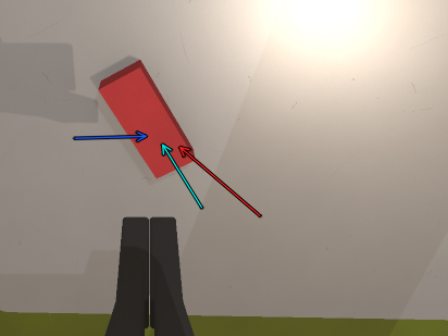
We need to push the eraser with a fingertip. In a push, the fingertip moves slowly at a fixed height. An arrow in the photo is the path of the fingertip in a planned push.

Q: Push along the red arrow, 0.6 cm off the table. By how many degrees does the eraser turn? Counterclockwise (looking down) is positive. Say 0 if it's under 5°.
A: 0
